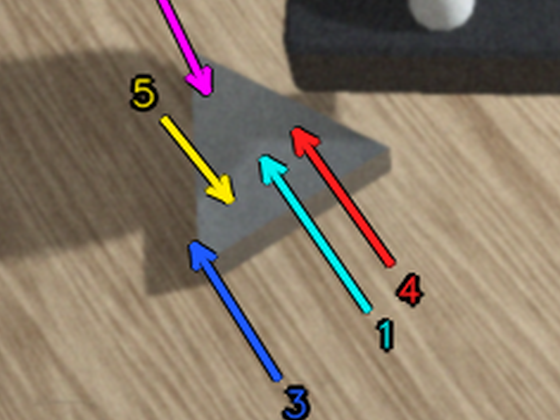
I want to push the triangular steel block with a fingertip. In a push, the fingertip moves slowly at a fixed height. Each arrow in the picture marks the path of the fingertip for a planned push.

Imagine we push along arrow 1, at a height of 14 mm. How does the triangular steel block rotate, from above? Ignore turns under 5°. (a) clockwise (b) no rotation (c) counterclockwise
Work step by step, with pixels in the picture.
The push goes from [367, 309] to [264, 159].
In the picture, it goes mostly up.
The center of mass is at [263, 162]. Projected to the push's height, it's at [261, 156].
The push's line passes through the center of mass.
Pushing up, through the center of mass, slides it with almost no turn.
Answer: b
